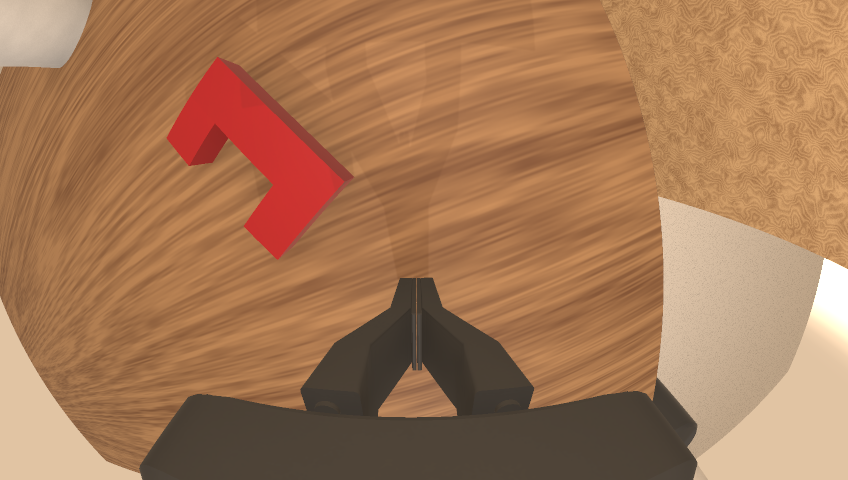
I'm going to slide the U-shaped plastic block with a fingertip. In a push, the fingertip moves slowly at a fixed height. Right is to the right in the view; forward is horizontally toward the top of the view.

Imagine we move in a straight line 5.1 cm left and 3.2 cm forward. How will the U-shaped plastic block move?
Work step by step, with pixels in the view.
The push goes from [416, 304] to [281, 226].
In the view, it goes mostly left.
The center of mass is at [256, 147]. Projected to the push's height, it's at [251, 147].
The push's line passes below the center of mass.
Pushing left, below the center of mass, turns it clockwise.
Answer: It slides, and turns clockwise by about 10° (seen from above).

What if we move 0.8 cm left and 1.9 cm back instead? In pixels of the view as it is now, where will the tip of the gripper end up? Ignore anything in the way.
[399, 342]

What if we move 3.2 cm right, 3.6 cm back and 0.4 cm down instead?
[485, 364]
